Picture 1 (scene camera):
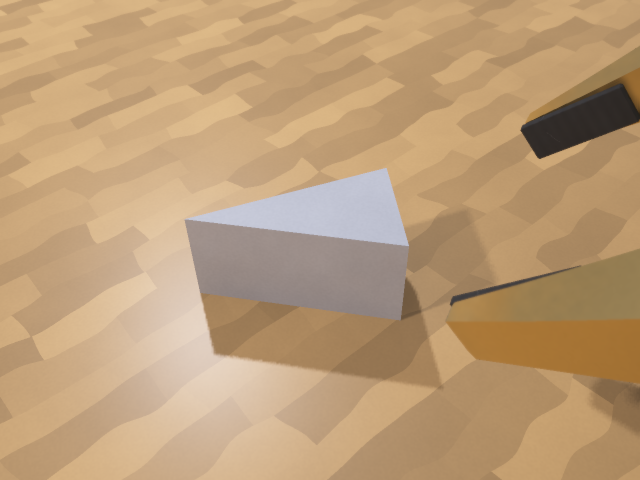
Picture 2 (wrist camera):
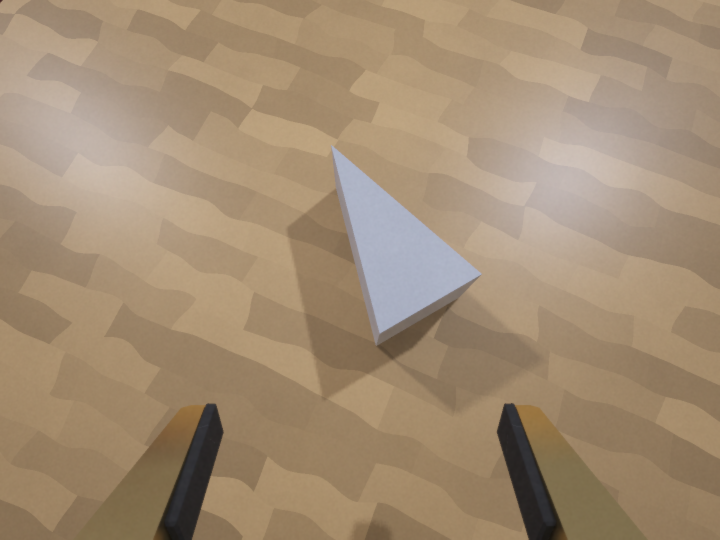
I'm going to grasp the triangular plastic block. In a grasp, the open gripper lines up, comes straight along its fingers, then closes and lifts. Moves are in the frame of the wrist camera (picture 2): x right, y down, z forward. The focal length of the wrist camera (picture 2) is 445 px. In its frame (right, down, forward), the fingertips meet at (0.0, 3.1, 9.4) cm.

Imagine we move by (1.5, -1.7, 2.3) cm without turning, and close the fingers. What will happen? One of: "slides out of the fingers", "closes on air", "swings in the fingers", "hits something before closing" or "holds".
closes on air

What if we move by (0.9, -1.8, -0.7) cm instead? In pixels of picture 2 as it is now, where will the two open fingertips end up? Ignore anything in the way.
(255, 338) and (556, 338)

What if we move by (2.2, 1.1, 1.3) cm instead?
(330, 443) and (576, 443)
